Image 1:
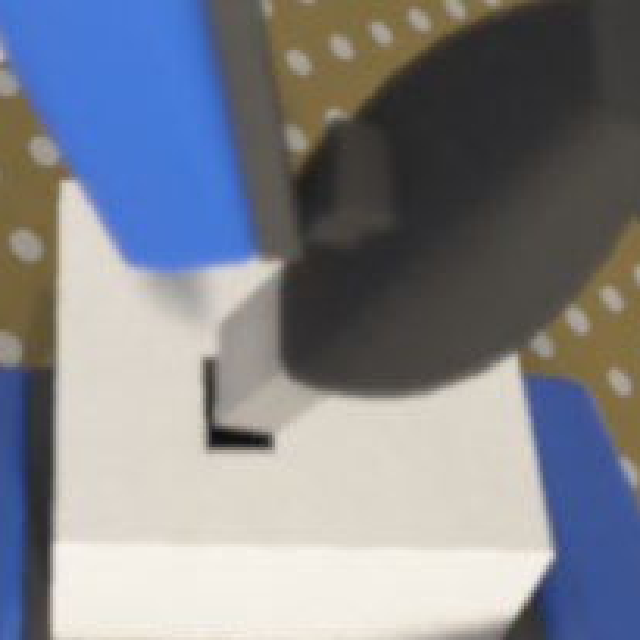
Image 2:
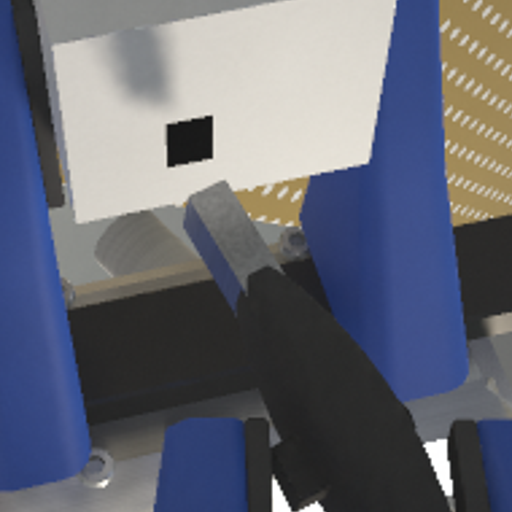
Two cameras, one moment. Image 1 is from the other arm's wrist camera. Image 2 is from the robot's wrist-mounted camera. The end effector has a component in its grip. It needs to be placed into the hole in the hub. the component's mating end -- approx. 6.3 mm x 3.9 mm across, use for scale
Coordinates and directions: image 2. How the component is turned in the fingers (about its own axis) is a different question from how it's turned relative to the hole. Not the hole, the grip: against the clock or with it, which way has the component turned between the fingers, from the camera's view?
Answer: with
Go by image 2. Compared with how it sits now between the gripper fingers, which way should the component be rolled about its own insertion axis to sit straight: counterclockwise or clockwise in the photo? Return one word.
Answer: counterclockwise
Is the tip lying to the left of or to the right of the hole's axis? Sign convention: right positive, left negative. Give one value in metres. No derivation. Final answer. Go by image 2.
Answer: -0.0004
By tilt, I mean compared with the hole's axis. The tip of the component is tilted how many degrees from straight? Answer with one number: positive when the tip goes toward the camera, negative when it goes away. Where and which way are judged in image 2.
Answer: +12°
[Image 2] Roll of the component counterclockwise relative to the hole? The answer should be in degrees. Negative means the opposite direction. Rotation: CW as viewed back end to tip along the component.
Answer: -2
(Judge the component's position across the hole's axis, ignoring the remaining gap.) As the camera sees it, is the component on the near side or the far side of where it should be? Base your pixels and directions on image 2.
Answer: the far side
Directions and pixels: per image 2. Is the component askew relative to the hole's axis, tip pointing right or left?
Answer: Left
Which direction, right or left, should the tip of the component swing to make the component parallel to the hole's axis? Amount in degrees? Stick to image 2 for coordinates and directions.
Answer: Right, 14°
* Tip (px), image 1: (245, 379)
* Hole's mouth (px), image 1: (237, 403)
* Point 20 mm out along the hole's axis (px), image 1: (273, 228)
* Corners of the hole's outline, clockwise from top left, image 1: (202, 357), (266, 358), (273, 450), (207, 449)
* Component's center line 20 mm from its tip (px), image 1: (395, 255)
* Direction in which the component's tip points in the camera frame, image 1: [-0.27, 0.44, 0.86]
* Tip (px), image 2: (203, 202)
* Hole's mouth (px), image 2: (189, 141)
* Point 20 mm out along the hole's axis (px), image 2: (245, 326)
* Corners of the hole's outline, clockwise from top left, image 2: (167, 125), (211, 116), (210, 158), (168, 166)
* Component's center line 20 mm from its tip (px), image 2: (317, 388)
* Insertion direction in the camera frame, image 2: [-0.23, -0.80, 0.55]
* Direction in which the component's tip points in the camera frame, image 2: [-0.48, -0.80, 0.36]
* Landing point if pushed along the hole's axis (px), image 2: (187, 151)
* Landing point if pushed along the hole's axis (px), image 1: (236, 424)
